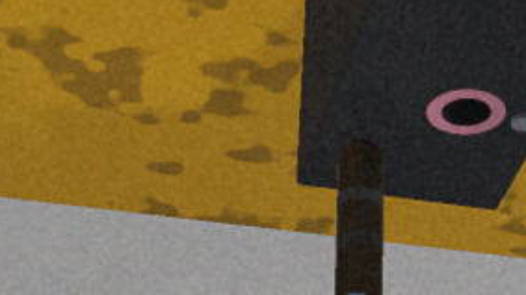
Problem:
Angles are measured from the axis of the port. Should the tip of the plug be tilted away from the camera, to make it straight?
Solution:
Yes
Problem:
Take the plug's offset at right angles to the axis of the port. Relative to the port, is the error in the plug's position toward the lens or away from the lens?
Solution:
Toward the lens
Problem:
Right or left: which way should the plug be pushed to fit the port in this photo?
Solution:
It should be pushed to the right.
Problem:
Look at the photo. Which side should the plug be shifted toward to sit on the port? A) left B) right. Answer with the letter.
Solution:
B
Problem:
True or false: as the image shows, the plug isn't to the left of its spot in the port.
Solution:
False
